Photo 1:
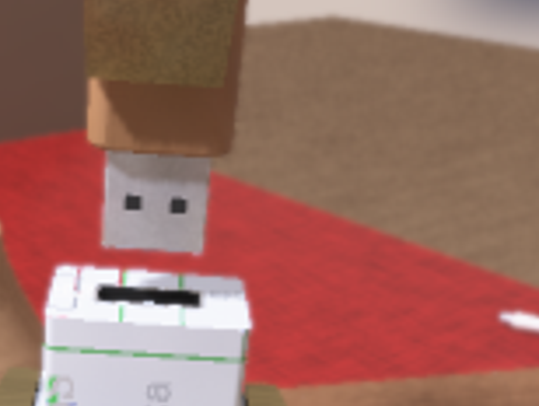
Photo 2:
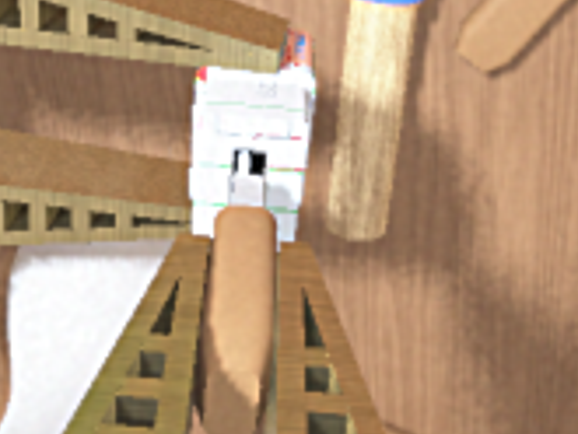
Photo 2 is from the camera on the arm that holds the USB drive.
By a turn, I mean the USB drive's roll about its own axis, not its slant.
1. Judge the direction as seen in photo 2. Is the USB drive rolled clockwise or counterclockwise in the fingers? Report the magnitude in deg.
0°
